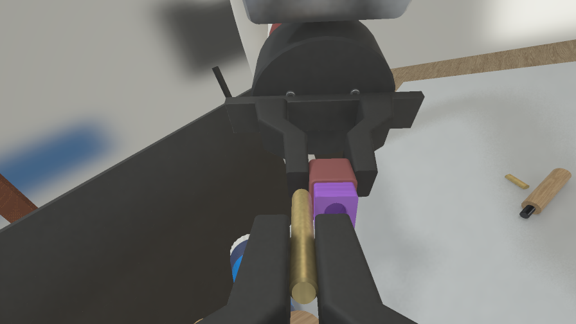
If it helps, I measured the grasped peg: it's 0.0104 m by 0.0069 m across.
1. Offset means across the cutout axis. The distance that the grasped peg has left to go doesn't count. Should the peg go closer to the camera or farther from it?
Farther

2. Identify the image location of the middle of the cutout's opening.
(335, 216)

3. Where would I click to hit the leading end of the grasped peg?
(301, 199)

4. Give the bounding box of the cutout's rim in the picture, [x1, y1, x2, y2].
[324, 204, 346, 227]

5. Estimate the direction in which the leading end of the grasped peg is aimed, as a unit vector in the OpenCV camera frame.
[0.02, -0.50, 0.87]

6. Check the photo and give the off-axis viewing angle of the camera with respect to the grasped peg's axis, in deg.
40°

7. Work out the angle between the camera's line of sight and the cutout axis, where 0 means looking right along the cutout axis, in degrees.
45°

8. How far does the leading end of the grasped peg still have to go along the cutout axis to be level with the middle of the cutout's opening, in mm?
0.2 mm

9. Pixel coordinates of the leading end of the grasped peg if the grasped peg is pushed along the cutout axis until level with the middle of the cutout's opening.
(301, 199)
